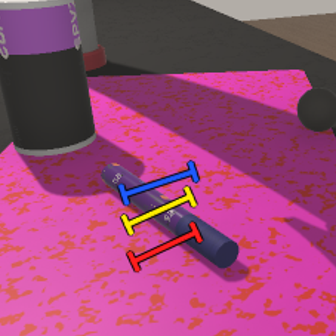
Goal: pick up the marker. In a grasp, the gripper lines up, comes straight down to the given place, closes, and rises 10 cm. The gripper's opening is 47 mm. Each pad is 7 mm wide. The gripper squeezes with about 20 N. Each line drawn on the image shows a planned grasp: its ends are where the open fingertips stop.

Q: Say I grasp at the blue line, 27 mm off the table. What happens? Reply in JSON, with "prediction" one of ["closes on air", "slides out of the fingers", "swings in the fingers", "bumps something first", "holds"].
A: {"prediction": "closes on air"}
